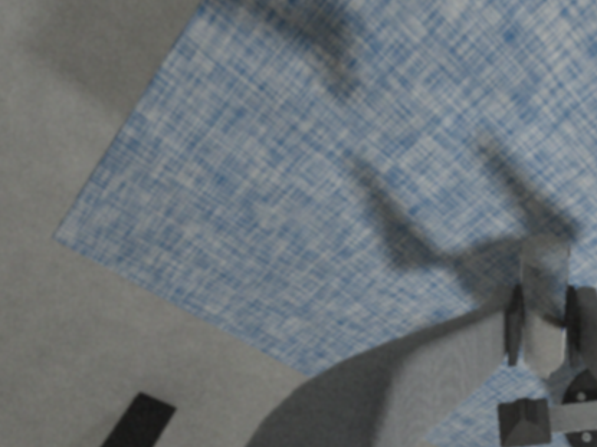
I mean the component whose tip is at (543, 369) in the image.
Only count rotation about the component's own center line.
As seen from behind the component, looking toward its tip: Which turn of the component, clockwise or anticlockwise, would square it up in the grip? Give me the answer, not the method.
anticlockwise
